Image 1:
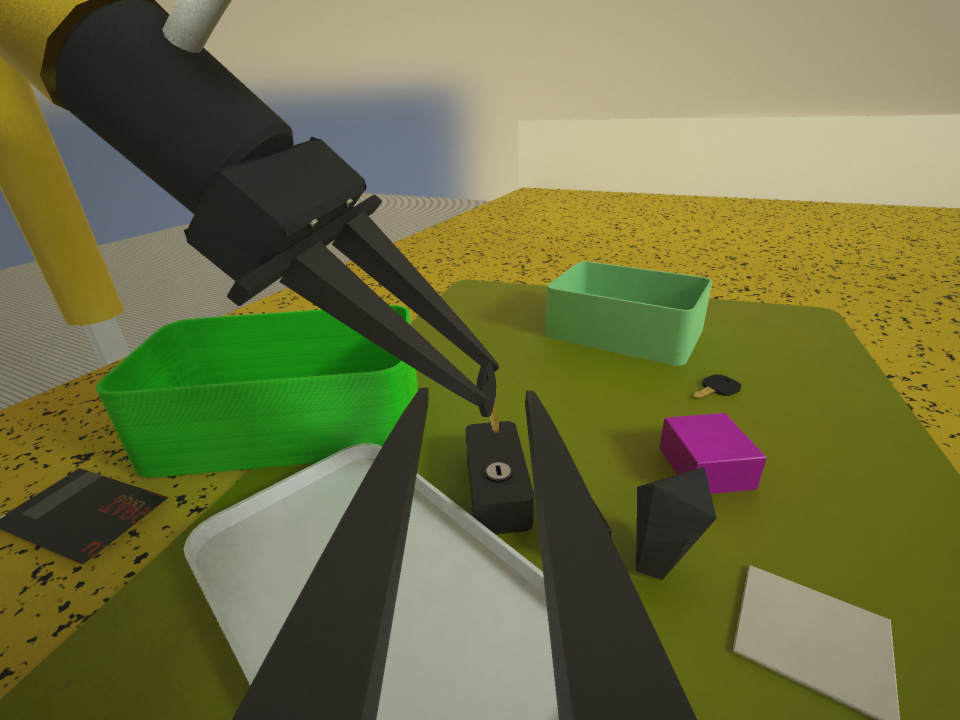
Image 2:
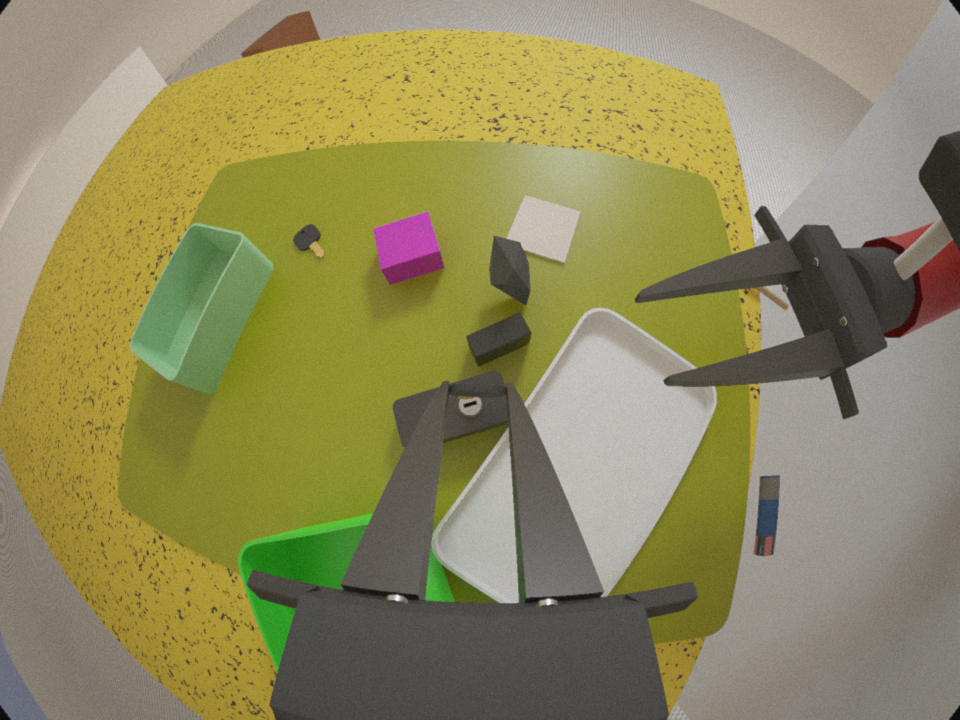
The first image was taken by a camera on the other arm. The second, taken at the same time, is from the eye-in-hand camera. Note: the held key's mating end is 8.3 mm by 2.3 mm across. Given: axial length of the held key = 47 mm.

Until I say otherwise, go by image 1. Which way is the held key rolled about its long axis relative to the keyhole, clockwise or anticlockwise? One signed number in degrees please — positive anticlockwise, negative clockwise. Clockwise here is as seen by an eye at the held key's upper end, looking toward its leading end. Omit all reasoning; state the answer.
-18
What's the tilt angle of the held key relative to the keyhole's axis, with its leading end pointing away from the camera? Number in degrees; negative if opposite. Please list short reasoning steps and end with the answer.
If it were straight, the held key would be seen about 53° from end-on
It's seen about 40° from end-on
Its upper end leans 53 - 40 = 13° nearer to the camera, so its leading end points further from the camera
Final answer: 13
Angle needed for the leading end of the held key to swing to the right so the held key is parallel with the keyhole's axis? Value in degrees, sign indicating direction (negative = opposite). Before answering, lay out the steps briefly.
Leading end at [496, 430]
30 mm back along its center line: [488, 394]
If it were straight, that would be at [495, 385]
The difference has a component of 7.5 px to the left
At about 1.88 px/mm, that's 7.5 / 1.88 = 4.0 mm
Its upper end leans asin(4.0 / 30) = 8° that way, so its leading end points to the right
Final answer: -8
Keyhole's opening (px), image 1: [498, 470]
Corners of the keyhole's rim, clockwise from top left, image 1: [495, 465], [500, 465], [502, 475], [497, 475]
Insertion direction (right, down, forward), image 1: [0.04, 0.88, 0.48]
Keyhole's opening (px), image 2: [470, 404]
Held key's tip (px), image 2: [465, 397]
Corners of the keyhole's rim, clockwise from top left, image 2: [462, 404], [476, 400], [477, 404], [464, 408]
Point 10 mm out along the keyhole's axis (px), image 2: [468, 401]
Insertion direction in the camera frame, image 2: [0.05, 0.28, 0.96]
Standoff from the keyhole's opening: 28.5 mm
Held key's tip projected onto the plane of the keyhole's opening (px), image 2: [469, 405]
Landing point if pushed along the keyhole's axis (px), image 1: [497, 469]
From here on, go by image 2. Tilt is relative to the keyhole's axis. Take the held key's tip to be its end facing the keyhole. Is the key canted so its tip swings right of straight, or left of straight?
Left
